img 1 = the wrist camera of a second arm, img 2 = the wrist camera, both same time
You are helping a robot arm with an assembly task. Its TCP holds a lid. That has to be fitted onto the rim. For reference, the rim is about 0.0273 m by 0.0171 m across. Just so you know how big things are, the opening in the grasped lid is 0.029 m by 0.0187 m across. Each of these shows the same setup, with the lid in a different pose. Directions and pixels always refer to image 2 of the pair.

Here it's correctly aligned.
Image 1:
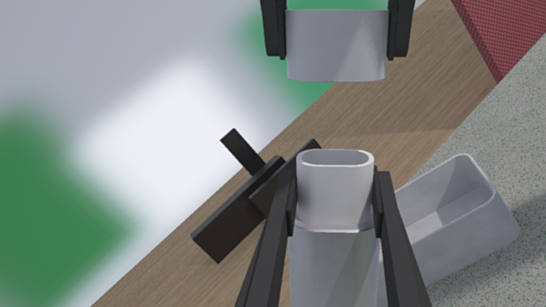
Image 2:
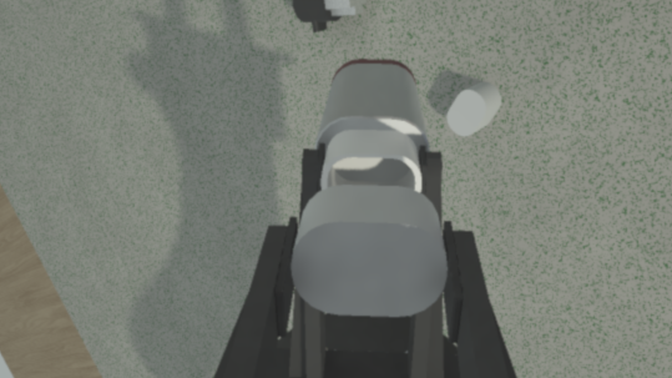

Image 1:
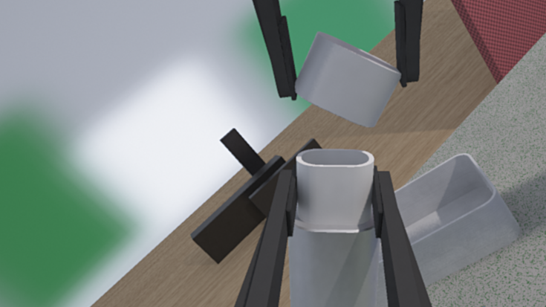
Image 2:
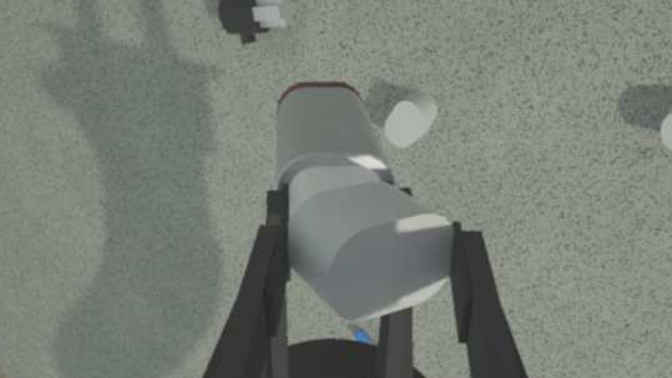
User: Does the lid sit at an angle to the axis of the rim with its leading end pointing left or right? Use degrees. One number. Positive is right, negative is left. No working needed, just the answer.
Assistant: -24
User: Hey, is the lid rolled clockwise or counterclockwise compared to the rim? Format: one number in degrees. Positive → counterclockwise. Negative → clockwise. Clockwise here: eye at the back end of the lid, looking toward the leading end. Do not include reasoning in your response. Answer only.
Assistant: 0

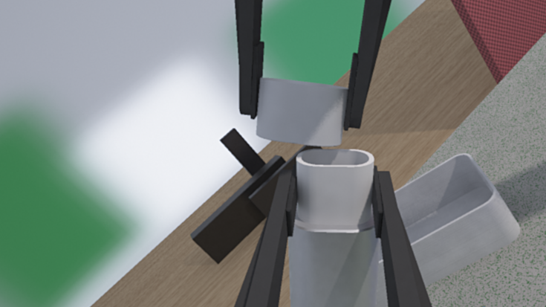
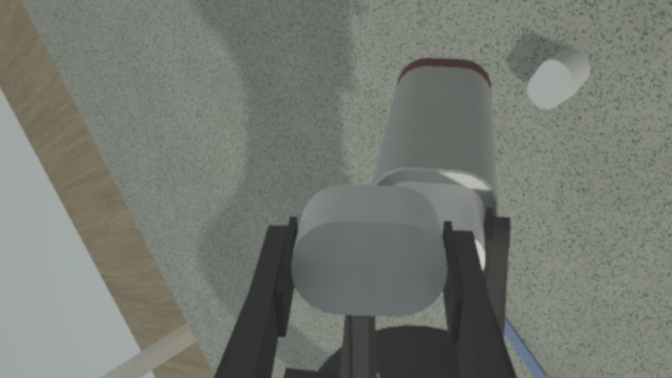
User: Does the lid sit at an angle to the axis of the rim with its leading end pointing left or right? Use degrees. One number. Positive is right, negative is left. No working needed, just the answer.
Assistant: -6
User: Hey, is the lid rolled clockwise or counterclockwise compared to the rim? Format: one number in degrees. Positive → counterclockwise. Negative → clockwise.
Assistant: 0
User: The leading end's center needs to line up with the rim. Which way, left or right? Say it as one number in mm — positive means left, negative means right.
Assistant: -14.6
